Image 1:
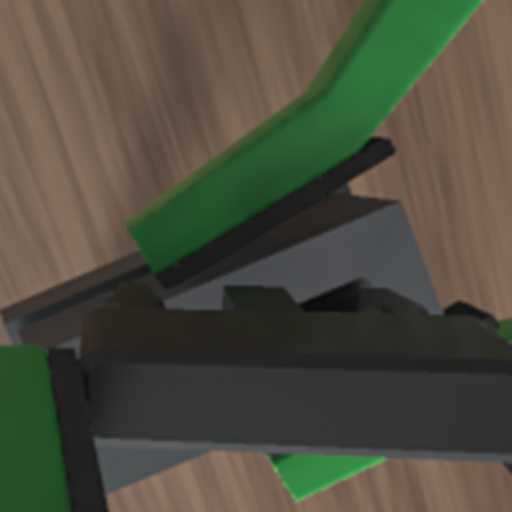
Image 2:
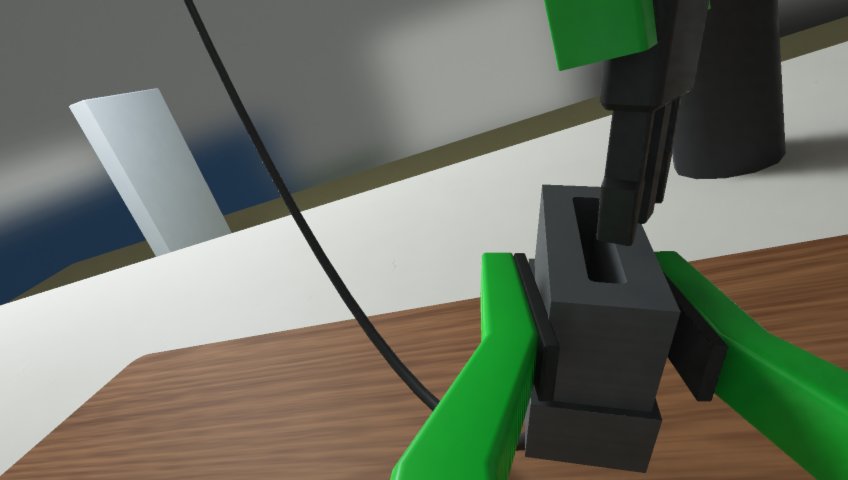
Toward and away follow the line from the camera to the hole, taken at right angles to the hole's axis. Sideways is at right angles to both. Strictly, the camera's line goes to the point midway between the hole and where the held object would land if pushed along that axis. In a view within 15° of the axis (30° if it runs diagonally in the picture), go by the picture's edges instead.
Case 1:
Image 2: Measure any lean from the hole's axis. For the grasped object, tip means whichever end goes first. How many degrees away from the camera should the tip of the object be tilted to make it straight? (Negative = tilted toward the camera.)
8°

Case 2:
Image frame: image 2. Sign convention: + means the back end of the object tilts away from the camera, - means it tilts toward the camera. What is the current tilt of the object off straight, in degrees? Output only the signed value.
+8

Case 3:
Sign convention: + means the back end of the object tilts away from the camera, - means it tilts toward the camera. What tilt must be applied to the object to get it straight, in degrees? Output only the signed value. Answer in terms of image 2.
-8

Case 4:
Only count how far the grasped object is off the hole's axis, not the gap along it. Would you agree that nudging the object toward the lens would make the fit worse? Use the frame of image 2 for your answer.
Yes

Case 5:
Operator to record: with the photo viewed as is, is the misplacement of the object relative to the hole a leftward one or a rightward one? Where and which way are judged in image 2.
Rightward

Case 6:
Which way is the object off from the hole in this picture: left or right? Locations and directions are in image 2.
right

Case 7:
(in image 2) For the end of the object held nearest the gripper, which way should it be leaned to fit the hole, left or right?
right

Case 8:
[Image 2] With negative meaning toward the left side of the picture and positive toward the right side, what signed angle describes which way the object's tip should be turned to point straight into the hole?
-2°
